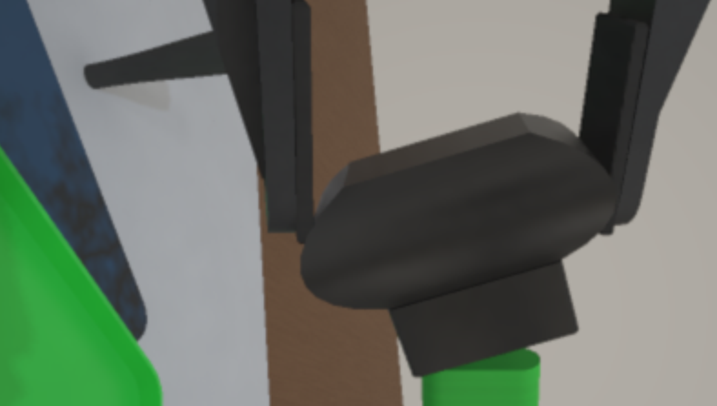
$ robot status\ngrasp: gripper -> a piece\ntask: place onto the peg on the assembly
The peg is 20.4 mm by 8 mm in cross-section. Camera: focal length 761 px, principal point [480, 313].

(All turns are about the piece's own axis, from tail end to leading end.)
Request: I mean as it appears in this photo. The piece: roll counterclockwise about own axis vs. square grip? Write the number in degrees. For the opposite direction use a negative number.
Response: -12.6
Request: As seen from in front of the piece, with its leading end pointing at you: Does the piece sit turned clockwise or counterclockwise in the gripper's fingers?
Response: Counterclockwise
